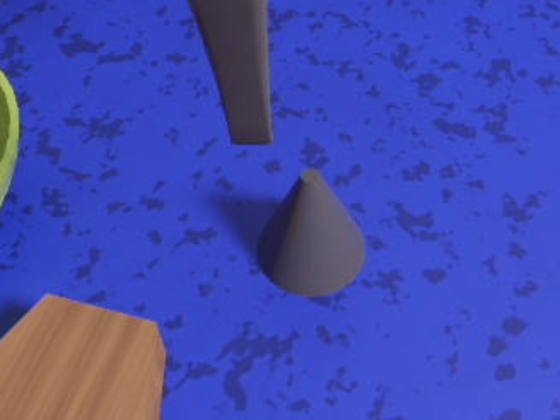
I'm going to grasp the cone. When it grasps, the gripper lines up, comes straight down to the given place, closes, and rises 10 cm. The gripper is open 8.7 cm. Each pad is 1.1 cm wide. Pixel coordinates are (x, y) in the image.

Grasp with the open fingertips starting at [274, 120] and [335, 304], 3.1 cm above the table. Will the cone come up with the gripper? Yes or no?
Yes
